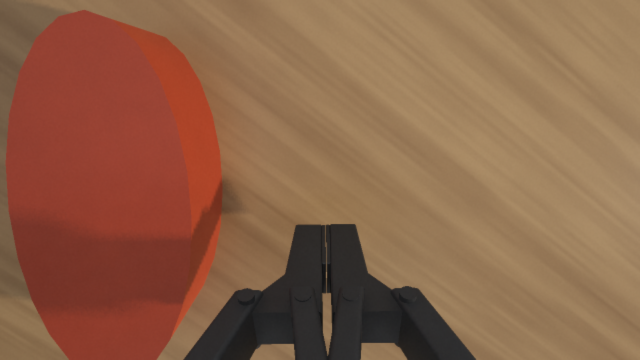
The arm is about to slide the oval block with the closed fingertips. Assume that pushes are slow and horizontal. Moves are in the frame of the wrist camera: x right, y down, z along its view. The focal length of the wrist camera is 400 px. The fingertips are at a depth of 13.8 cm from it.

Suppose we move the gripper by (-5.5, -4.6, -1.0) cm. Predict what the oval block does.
It slides, and turns counterclockwise by about 25° (seen from above).
